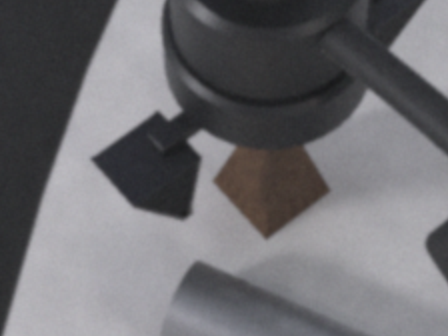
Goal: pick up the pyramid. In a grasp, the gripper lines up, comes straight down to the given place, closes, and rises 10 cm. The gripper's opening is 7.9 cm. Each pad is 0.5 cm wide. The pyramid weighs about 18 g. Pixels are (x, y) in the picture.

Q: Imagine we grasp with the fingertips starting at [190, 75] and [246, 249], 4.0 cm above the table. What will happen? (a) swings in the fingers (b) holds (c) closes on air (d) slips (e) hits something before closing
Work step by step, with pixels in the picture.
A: Way in: clear.
Between the pads: nothing. They close 1.0 cm to the side of it.
Answer: c
